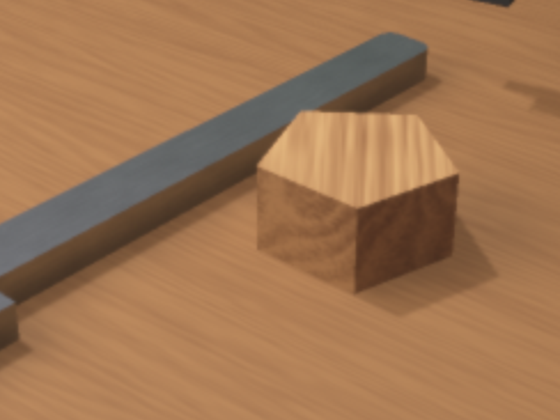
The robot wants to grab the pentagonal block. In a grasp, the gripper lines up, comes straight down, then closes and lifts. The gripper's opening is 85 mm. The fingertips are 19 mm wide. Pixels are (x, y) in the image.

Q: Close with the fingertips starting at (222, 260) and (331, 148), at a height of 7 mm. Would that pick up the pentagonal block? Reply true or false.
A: true
